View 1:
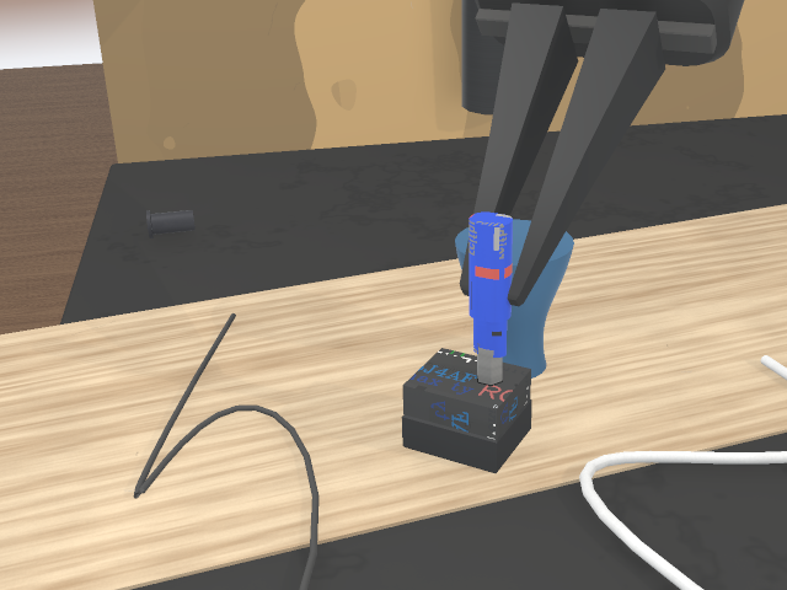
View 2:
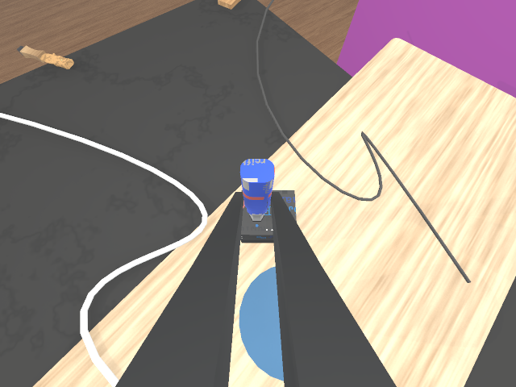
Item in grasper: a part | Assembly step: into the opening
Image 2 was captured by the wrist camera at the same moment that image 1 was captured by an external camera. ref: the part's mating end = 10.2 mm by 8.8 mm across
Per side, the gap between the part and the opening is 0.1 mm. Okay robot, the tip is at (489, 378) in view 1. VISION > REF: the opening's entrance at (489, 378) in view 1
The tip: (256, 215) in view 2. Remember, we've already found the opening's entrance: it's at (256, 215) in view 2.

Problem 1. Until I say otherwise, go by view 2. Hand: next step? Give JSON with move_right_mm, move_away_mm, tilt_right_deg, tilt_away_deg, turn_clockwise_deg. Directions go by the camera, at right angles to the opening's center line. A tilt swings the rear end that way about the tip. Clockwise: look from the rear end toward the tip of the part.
{"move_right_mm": 0.0, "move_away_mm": 0.1, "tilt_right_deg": 0, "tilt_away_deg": 0, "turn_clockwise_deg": 0}
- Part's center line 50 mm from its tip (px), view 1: (490, 256)
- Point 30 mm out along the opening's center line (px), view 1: (490, 307)
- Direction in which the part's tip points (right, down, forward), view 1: [0.03, 0.90, 0.43]
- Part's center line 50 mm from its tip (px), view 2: (257, 184)
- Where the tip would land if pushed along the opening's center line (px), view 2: (256, 215)
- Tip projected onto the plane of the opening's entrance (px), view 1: (489, 378)
